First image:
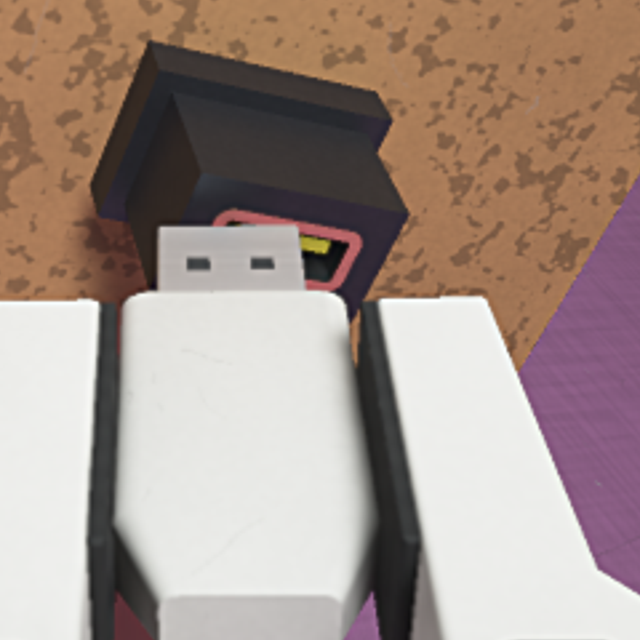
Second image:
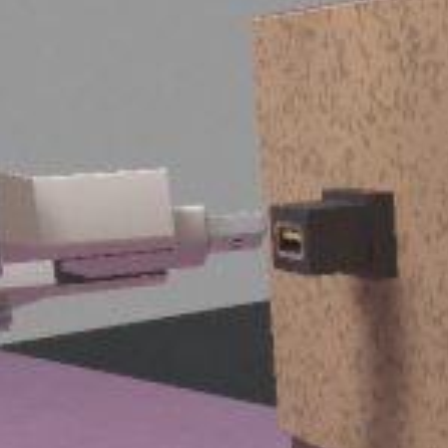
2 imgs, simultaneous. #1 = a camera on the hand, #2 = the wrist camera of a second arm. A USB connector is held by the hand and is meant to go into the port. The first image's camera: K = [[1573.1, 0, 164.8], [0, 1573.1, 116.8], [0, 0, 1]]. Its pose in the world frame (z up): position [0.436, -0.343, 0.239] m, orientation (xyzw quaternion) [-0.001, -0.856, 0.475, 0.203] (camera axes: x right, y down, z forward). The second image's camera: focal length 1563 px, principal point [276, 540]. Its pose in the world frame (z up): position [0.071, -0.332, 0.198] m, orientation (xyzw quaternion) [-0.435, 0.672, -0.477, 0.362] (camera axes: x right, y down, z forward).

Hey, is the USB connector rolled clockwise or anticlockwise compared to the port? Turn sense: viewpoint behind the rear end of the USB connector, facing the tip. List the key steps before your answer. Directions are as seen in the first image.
Across its tip, its midline runs from [158, 246] to [297, 245]
Matched to the port, that would run from [162, 225] to [291, 265]
So it's rolled about 21° anticlockwise
Answer: anticlockwise

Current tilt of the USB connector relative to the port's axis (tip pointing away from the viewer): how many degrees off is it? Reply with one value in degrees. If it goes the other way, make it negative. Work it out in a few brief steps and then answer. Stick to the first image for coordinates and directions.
Tip at [227, 245]
30 mm back along its center line: [242, 493]
If it were straight, that would be at [323, 506]
The difference has a component of 33.8 px toward the viewer
At about 9.45 px/mm, that's 33.8 / 9.45 = 3.6 mm
Its rear end leans asin(3.6 / 30) = 7° that way, so its tip points away from the viewer
Answer: 7

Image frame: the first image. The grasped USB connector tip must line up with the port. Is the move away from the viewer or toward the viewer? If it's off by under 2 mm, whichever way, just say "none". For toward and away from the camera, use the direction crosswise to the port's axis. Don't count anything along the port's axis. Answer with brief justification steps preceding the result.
The first image: tip at [227, 245], port at [280, 252]
The second image: tip at [261, 230], port at [289, 240]
Let g be the gap along the axis, d the offset away from the first image's camera, and s the offset to the right in the first image
s ≈ -4.1 mm
In the first image it looks -2.2 mm out along the axis: 0.66 g + 0.75 d + 0.02 s = -2.2
In the second image it looks 5.5 mm out along the axis: 0.93 g - 0.2 d - 0.3 s = 5.5
Solving: g = 3.4 mm, d = -5.8 mm
Answer: away

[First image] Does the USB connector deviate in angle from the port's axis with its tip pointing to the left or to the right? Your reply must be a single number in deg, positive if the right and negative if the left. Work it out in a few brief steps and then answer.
Tip at [227, 245]
30 mm back along its center line: [242, 493]
If it were straight, that would be at [323, 506]
The difference has a component of 70.4 px to the left
At about 14.19 px/mm, that's 70.4 / 14.19 = 5.0 mm
Its rear end leans asin(5.0 / 30) = 10° that way, so its tip points to the right
Answer: 10
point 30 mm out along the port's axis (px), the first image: [382, 500]
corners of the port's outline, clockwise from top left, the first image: [227, 219], [351, 242], [329, 283], [207, 262]
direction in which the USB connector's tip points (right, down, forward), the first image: [0.00, -0.51, 0.86]
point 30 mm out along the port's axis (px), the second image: [149, 255]
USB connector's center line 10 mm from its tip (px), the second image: [214, 235]
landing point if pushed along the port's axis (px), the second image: [276, 228]
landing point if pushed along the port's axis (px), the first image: [219, 222]

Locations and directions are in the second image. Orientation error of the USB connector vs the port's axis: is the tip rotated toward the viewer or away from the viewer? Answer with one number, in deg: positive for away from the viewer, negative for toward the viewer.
-12
